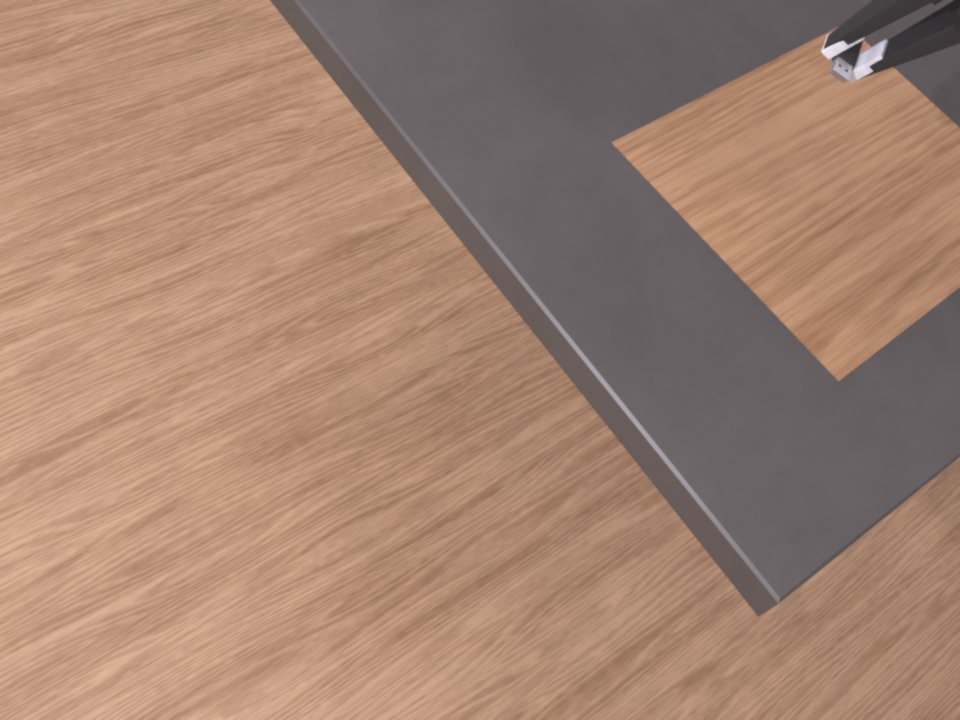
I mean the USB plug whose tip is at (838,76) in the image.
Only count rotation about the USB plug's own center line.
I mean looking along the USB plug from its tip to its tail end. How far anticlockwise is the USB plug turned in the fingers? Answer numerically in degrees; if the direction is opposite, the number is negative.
9
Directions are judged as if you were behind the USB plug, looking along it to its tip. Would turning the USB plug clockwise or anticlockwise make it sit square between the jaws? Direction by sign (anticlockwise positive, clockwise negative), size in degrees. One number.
9
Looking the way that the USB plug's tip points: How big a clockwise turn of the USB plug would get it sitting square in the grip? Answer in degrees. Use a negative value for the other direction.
-9
